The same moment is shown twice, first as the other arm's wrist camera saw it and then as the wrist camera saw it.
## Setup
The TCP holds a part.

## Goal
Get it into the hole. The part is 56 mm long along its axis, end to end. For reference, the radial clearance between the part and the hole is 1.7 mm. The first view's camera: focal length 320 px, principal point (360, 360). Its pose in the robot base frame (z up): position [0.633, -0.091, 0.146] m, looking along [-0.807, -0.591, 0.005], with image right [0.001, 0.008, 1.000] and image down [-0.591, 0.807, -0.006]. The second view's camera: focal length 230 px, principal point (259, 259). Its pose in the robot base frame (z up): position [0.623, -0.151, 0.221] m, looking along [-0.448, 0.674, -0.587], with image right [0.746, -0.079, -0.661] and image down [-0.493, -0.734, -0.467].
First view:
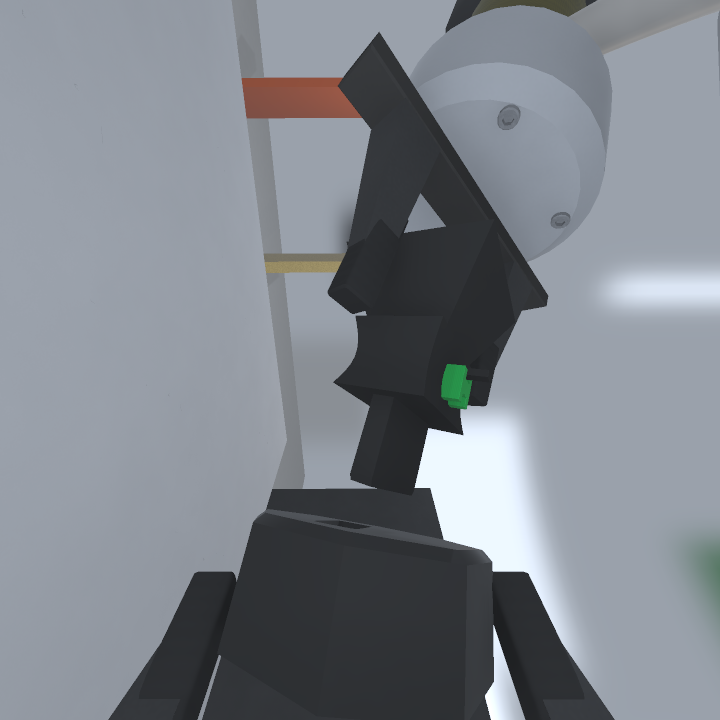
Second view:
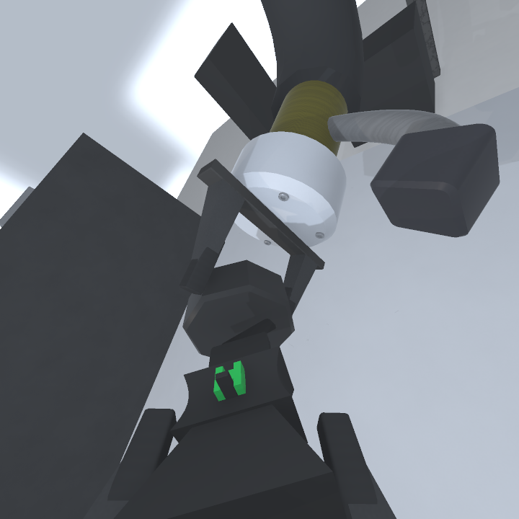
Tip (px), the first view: (383, 488)
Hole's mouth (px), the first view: (346, 524)
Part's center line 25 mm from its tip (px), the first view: (409, 387)
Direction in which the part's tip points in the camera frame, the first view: [-0.29, 0.91, -0.30]
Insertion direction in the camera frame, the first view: [-0.16, 0.89, -0.42]
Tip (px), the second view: (240, 343)
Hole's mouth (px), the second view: (248, 336)
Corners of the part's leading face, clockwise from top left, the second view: (212, 347), (264, 331), (268, 340), (216, 356)
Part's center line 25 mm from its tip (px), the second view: (242, 399)
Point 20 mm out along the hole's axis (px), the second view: (251, 377)
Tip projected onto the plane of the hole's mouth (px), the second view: (239, 327)
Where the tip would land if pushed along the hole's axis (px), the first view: (378, 530)

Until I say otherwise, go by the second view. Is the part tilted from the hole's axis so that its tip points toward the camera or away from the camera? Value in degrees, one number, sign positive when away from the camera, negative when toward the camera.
10.1

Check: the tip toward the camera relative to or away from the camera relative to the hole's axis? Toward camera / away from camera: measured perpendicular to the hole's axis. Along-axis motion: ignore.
Toward

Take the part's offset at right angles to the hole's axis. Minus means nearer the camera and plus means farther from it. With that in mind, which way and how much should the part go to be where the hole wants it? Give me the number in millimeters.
+6 mm

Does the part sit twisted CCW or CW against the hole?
It sits twisted 20.0° CW.

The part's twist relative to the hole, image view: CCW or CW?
CW

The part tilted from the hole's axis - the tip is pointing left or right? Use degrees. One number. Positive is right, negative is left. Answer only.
0.3

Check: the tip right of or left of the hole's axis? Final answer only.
Left

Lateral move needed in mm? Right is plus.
4 mm

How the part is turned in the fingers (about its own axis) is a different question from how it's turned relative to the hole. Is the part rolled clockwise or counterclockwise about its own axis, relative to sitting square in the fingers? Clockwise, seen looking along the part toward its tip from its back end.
Counterclockwise

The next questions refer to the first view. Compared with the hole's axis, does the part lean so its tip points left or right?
Left

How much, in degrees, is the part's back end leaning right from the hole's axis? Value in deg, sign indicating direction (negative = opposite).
7.6

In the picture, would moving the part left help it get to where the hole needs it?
Yes

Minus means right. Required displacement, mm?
7 mm
